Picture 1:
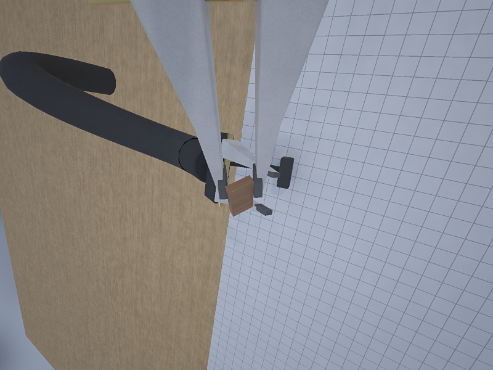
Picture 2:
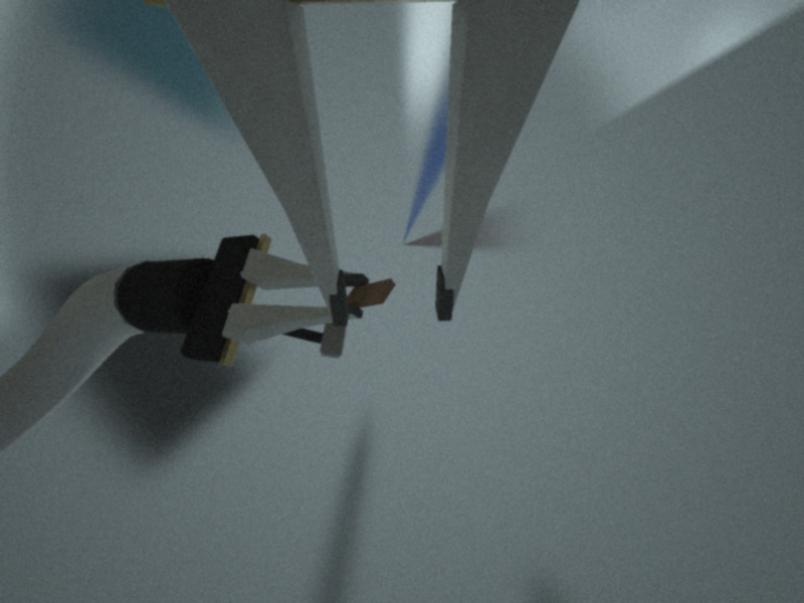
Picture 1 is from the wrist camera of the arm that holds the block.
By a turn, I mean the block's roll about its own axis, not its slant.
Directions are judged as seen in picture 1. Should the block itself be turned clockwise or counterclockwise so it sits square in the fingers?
clockwise

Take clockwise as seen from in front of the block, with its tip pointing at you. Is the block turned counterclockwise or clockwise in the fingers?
clockwise

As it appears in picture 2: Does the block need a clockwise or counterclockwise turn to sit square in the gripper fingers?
counterclockwise
